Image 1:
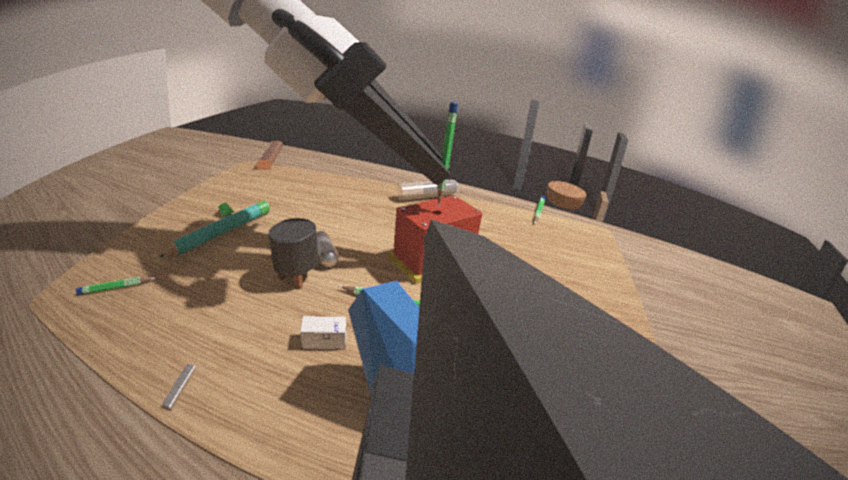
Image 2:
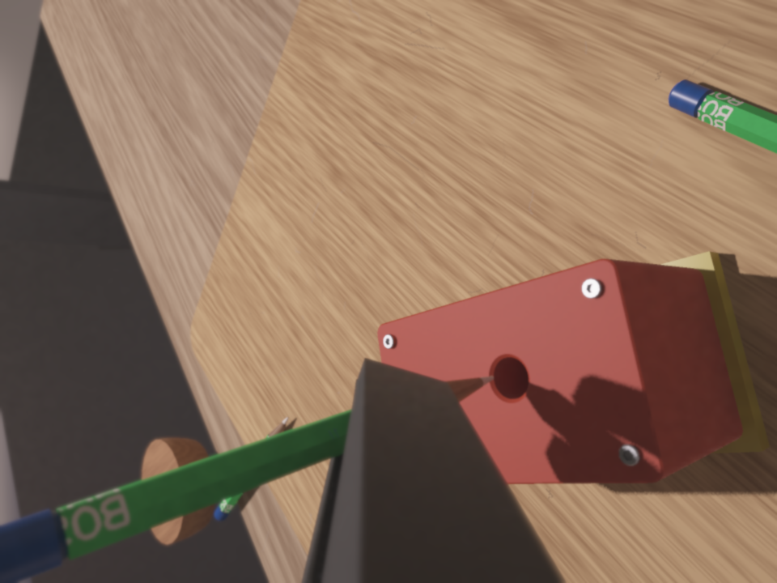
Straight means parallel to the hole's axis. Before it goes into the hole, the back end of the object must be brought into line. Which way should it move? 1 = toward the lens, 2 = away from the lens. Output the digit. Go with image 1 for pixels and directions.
1
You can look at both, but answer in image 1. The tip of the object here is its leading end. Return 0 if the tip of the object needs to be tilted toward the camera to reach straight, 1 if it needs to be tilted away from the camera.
1
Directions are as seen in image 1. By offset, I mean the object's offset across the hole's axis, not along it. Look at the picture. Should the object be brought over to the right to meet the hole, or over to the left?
left
